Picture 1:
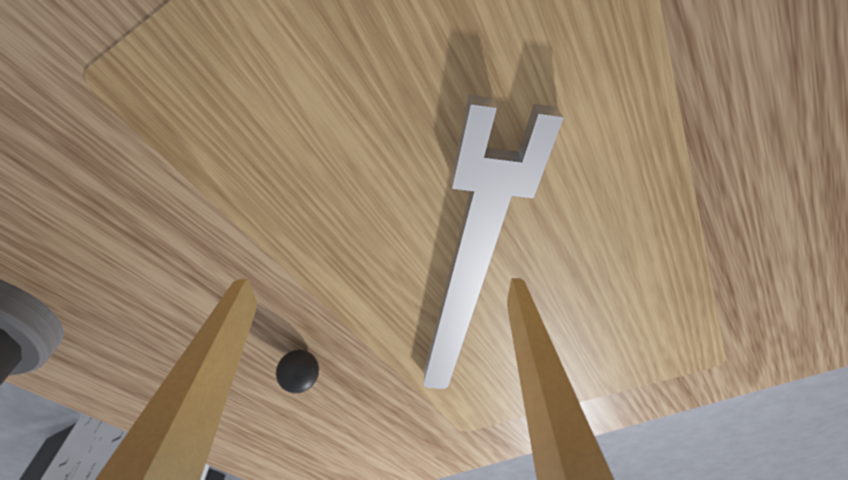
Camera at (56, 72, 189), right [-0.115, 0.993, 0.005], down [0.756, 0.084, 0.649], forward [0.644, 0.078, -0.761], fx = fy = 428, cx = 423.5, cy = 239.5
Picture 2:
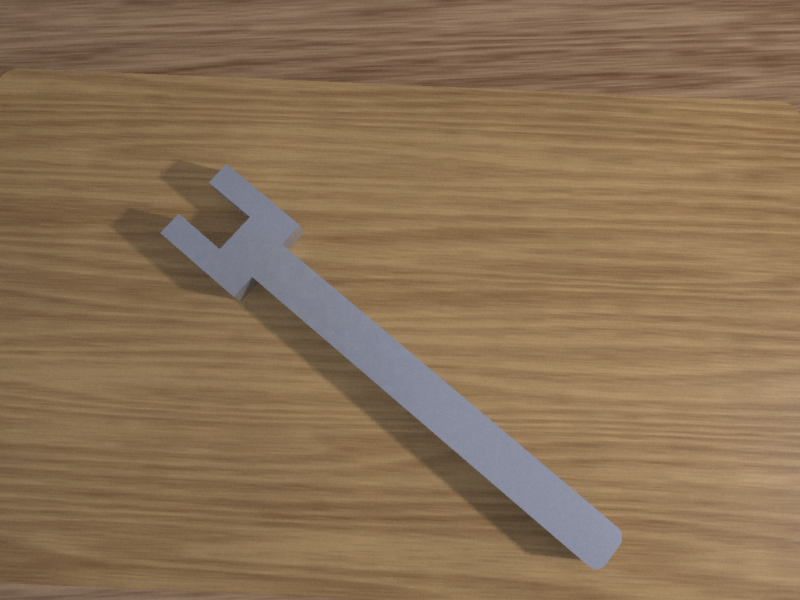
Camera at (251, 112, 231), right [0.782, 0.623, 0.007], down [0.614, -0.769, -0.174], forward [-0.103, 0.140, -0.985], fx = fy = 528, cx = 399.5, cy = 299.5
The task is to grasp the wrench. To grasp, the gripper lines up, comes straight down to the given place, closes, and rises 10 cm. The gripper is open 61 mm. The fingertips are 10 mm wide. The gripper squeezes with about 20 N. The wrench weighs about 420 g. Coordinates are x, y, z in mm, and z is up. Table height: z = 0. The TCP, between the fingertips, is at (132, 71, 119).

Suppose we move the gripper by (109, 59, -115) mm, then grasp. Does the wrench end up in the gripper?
Yes.

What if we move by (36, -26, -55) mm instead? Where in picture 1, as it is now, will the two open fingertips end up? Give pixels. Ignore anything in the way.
(240, 245) and (398, 244)

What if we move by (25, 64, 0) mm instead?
(494, 366) and (706, 365)

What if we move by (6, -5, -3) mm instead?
(239, 295) and (480, 294)

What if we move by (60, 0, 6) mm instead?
(274, 431) and (466, 430)

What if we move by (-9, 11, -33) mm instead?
(320, 186) and (535, 185)
